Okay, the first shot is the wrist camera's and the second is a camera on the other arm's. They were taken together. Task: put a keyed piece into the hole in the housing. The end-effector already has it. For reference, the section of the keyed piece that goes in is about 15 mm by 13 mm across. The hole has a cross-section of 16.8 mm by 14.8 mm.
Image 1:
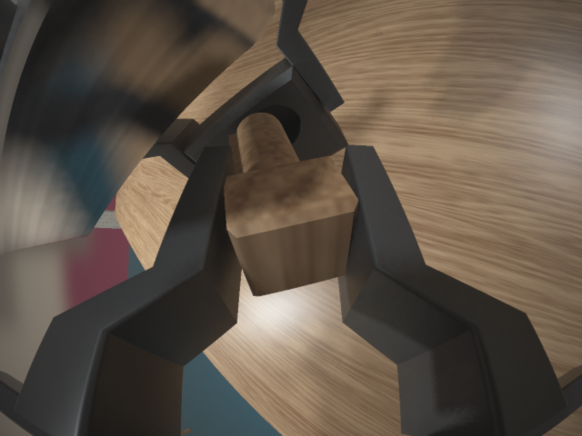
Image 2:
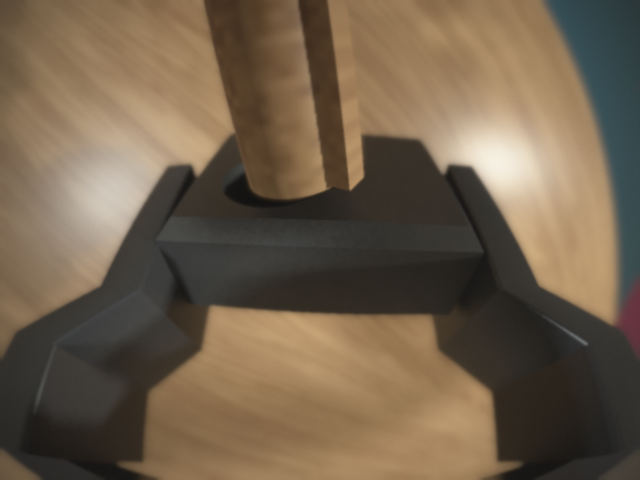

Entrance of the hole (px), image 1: (276, 128)
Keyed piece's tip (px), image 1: (259, 134)
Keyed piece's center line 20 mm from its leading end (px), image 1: (272, 173)
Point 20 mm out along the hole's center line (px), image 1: (280, 169)
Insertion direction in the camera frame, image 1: [-0.09, -0.73, 0.68]
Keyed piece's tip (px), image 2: (298, 172)
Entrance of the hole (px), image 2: (272, 177)
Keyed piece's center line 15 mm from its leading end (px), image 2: (276, 56)
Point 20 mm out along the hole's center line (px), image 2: (262, 32)
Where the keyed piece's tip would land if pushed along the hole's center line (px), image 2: (298, 187)
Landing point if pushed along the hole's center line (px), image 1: (259, 130)
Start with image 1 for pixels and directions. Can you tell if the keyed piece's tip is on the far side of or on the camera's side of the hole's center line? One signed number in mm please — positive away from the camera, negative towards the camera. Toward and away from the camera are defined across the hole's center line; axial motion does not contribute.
0.3
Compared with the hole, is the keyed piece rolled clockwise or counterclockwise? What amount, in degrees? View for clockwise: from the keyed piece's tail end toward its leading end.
31° clockwise
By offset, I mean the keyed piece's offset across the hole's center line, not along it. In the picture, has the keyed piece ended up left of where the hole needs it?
Yes
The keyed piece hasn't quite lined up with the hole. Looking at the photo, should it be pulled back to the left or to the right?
It should be pulled back to the right.
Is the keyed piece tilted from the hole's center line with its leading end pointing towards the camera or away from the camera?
Away
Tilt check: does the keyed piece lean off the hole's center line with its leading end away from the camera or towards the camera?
Away
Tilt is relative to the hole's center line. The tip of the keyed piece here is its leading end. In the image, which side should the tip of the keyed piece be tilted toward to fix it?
Right
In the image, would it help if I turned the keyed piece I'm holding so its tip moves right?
Yes
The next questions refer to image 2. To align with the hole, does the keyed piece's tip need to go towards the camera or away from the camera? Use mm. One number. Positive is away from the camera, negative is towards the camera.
3.2
